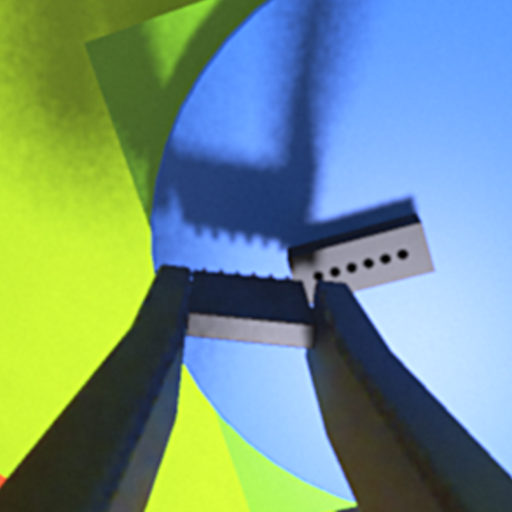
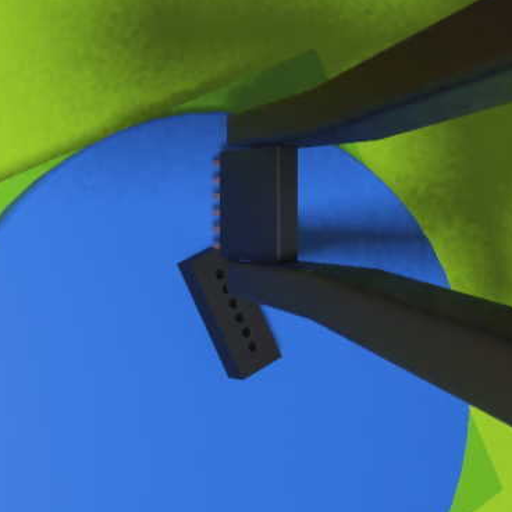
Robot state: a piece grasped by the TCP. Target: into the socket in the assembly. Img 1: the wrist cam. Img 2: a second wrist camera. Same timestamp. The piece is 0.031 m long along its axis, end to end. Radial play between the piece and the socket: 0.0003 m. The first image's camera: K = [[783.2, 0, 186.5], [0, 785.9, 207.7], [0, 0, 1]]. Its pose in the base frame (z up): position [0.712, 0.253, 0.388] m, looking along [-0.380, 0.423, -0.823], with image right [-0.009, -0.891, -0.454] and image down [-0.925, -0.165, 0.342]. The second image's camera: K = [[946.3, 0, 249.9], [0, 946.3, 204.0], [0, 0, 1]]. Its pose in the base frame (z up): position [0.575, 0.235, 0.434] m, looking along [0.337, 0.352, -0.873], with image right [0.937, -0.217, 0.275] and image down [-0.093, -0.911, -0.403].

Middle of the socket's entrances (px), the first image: [360, 265]
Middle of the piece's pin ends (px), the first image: [245, 274]
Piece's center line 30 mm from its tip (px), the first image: [251, 329]
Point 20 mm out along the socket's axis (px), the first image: [367, 302]
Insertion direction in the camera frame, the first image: [0.14, -0.26, 0.95]
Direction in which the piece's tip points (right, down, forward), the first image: [0.04, -0.23, 0.97]
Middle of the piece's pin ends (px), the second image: [214, 204]
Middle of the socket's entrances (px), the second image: [237, 310]
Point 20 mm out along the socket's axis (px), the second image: [280, 310]
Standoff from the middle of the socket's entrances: 1.1 mm
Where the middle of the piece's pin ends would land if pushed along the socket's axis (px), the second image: [212, 205]
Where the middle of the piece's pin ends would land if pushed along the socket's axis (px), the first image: [245, 272]
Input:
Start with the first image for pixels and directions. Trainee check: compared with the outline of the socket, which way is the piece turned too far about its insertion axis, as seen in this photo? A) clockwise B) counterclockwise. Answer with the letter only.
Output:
A
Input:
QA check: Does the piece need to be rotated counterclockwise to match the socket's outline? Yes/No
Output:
Yes
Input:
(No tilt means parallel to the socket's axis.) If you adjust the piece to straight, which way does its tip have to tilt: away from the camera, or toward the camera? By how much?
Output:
Toward the camera, 2 degrees
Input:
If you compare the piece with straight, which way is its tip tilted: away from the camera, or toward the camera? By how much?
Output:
Away from the camera, 2 degrees
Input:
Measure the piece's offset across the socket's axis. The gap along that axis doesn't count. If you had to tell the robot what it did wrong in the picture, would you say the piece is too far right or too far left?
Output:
I'd say it's too far left.
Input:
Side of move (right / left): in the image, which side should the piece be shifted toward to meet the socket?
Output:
Right
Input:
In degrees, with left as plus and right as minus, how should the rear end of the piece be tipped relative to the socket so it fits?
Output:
+6°
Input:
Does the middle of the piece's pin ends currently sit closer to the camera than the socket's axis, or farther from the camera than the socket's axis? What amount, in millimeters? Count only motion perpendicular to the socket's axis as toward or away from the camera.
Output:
Farther, 1.9 mm
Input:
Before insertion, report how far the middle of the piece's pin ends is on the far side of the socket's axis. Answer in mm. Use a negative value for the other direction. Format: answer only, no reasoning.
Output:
1.9
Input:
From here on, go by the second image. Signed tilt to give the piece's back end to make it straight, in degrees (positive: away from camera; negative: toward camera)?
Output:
-2°
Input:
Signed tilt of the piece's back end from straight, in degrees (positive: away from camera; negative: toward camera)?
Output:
+2°
